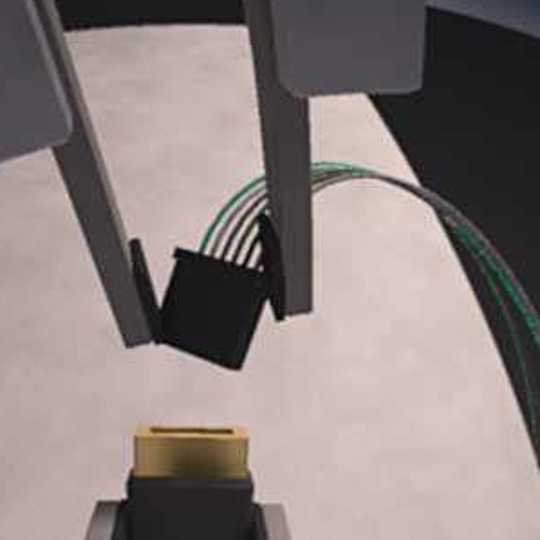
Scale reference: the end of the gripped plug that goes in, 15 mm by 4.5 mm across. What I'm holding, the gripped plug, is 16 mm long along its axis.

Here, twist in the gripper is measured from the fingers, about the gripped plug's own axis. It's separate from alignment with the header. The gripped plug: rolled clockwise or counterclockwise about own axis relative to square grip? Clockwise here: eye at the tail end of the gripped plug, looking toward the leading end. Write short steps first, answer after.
Across its leading end, its midline runs from [156, 341] to [234, 371]
Square in the fingers, that would run from [148, 340] to [239, 370]
So it's rolled about 30° clockwise
=> clockwise
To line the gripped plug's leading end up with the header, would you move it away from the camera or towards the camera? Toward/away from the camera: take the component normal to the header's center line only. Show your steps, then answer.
Leading end at [194, 355], header at [191, 430]
Gap along the axis ≈ 14.9 mm
Pushed straight in, it lands at [192, 446]
Its miss has a component of 15.8 px towards the camera
Scale that way ≈ 1.33 px/mm
Offset = 15.8 / 1.33 = 11.9 mm
=> away
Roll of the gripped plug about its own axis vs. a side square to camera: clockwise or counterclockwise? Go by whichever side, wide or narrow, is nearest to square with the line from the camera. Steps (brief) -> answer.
Across its leading end, its midline runs from [156, 341] to [234, 371]
Square to the camera, that would run from [148, 340] to [239, 371]
So it's rolled about 29° clockwise
=> clockwise
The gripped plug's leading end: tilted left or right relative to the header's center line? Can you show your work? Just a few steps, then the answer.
Leading end at [194, 355]
10 mm back along its center line: [215, 295]
If it were straight, that would be at [195, 292]
The difference has a component of 19.6 px right
At about 6.51 px/mm, that's 19.6 / 6.51 = 3.0 mm
Its tail end leans asin(3.0 / 10) = 17° that way, so its leading end points left
=> left
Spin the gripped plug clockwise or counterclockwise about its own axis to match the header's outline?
counterclockwise
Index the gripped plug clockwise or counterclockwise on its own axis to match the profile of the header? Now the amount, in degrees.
30° counterclockwise
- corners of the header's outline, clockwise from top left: [150, 427], [232, 429], [233, 434], [148, 432]
